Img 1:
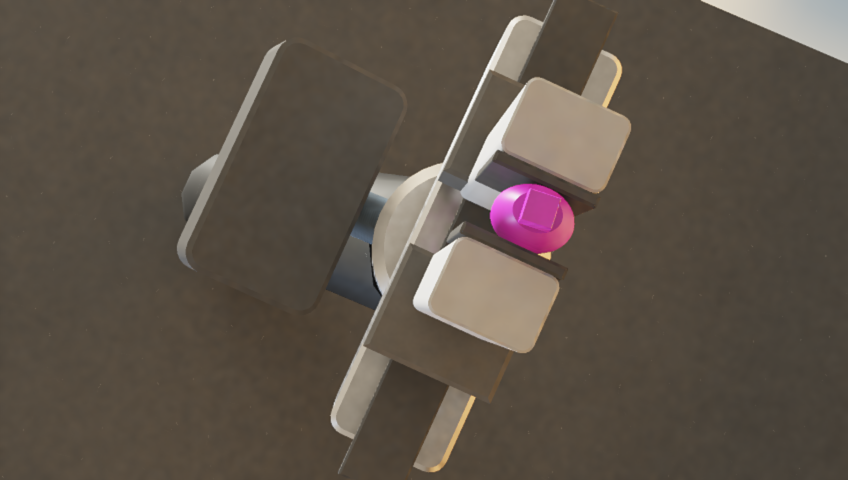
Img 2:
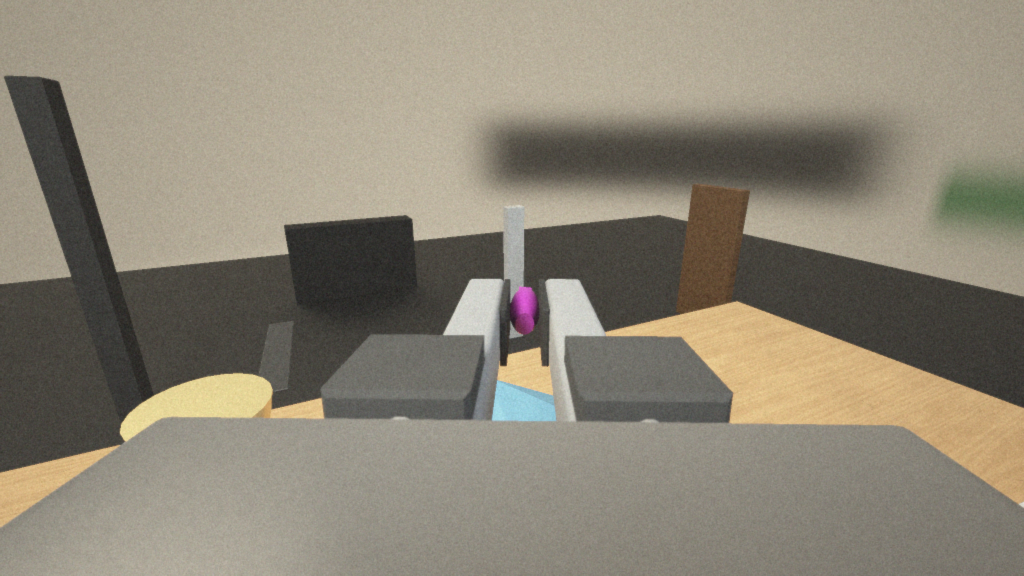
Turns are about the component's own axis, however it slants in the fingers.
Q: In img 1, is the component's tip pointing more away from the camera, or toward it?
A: Toward
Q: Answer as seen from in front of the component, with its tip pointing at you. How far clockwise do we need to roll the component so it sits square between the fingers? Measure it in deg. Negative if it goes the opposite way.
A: 6
